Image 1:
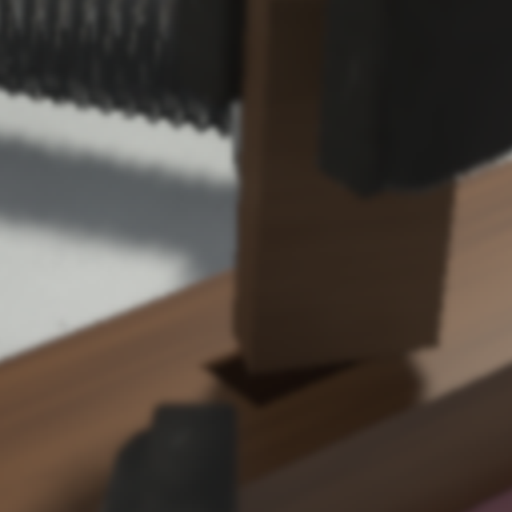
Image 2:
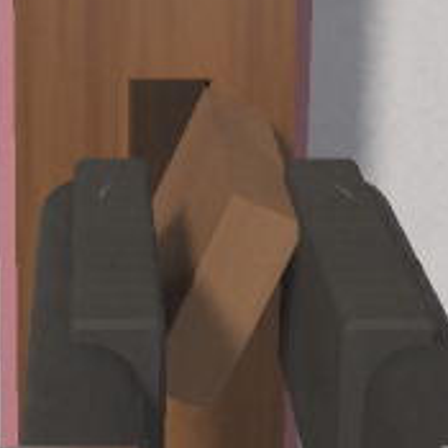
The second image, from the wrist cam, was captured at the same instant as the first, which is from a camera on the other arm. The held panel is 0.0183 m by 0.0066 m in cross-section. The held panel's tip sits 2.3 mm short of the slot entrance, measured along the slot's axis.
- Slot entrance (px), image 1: (311, 351)
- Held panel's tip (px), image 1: (335, 342)
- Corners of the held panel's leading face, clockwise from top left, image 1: (231, 334), (415, 310), (438, 349), (250, 375)
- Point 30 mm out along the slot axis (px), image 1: (331, 62)
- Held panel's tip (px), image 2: (197, 178)
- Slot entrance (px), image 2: (170, 175)
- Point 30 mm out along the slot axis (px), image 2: (176, 263)
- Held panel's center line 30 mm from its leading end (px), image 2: (217, 275)
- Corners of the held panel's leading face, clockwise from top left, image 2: (205, 85), (265, 111), (189, 268), (131, 243)
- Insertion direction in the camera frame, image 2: [0.02, -0.26, 0.97]
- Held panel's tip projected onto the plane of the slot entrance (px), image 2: (197, 172)
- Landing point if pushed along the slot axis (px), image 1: (333, 362)
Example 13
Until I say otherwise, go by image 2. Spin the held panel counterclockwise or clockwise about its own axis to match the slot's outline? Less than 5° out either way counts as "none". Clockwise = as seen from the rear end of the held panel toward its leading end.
Counterclockwise
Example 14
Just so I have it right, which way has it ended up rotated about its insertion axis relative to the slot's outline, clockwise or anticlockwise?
Clockwise
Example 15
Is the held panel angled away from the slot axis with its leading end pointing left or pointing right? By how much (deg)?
Left, 1°
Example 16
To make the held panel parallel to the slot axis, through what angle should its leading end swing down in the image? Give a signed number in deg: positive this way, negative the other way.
1
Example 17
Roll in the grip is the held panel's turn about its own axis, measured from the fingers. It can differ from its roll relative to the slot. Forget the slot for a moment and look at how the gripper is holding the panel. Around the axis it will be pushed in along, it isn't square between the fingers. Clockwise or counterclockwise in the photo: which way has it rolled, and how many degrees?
clockwise, 24 degrees
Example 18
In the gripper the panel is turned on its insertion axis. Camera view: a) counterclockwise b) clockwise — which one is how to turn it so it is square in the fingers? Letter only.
a
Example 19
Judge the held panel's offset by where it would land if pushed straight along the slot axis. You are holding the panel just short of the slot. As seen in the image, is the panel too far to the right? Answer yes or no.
Yes
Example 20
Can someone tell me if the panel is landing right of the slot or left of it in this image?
It's landing right of it.
